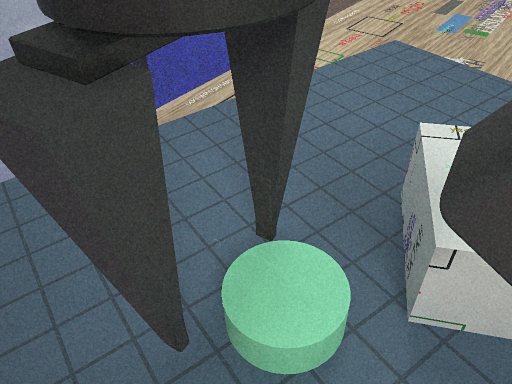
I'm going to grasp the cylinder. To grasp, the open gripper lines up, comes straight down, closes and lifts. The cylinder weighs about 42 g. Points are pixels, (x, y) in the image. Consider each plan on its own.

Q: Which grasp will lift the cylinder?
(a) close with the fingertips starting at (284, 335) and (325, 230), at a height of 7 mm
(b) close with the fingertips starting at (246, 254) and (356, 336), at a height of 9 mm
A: (b)

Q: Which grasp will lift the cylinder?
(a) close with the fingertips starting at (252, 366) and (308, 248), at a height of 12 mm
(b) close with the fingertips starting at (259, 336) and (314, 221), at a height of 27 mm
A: (a)

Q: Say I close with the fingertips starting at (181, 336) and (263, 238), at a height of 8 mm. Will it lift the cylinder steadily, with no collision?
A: No

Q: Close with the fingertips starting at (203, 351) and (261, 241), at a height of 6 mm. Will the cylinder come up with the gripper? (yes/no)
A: no

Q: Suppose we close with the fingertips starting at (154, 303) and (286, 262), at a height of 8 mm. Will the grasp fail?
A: Yes.

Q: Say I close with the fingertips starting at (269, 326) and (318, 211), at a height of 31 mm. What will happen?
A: The fingers miss it, and close on air.
